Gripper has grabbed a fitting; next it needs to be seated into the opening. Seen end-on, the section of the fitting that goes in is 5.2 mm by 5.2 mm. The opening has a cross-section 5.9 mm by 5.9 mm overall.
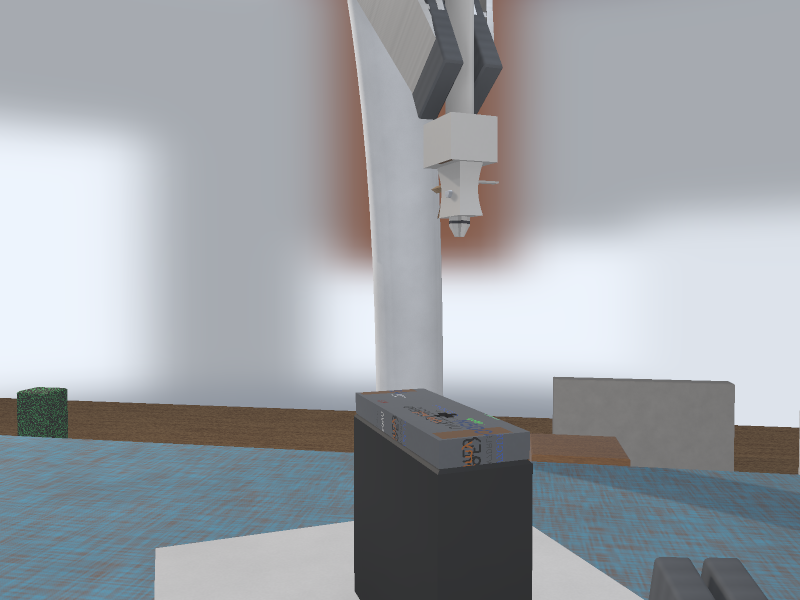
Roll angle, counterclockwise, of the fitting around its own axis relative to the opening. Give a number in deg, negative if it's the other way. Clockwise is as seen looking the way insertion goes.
3
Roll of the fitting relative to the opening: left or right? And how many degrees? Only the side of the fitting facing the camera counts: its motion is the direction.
3° right
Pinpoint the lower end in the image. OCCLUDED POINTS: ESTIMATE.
(459, 236)
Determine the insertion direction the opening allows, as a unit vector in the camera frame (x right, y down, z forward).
[0.00, 1.00, 0.03]
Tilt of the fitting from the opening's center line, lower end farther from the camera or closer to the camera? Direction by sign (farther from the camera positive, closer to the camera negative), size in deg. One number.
2
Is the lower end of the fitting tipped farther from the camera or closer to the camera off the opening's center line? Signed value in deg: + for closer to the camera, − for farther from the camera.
-2
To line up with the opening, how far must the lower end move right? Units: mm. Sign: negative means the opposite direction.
-3.3
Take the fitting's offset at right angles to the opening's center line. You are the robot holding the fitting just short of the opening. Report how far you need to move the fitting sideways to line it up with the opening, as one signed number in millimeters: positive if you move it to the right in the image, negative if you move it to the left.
-3.3 mm
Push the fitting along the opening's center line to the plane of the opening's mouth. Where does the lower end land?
(459, 413)
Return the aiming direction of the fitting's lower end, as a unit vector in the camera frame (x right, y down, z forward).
[0.01, 1.00, 0.06]
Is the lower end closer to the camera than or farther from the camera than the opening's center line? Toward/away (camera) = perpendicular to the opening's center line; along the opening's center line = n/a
Farther
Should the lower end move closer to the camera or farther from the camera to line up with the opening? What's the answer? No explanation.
Closer
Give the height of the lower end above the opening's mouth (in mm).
45.3
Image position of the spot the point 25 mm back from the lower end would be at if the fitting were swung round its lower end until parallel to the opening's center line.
(459, 137)
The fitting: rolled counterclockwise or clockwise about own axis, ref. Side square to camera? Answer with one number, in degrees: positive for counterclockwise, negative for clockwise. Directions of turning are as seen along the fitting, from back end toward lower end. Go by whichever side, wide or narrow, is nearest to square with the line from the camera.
28
